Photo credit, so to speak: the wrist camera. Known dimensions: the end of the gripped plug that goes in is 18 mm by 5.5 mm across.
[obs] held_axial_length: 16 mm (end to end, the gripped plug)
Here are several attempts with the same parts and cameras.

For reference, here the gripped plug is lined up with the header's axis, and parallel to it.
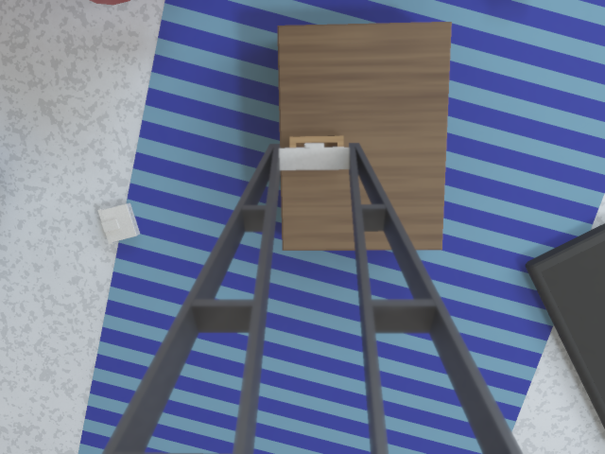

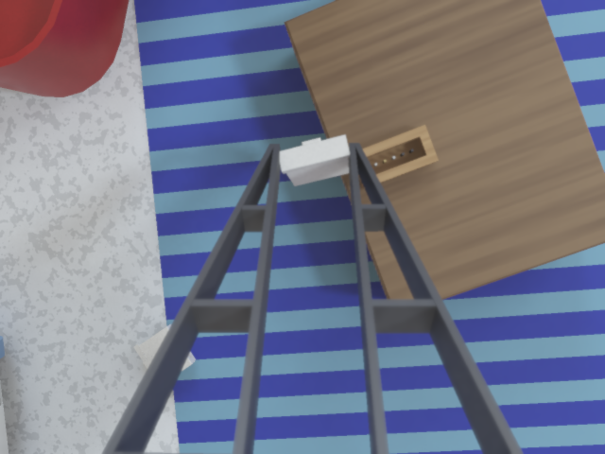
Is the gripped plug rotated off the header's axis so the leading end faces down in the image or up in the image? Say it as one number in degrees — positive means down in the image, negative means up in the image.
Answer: 14
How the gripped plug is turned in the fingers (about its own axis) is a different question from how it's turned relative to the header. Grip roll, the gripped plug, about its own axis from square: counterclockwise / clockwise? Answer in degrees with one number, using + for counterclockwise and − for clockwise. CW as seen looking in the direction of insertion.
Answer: 11
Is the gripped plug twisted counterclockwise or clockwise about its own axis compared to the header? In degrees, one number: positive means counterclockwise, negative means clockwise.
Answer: -8
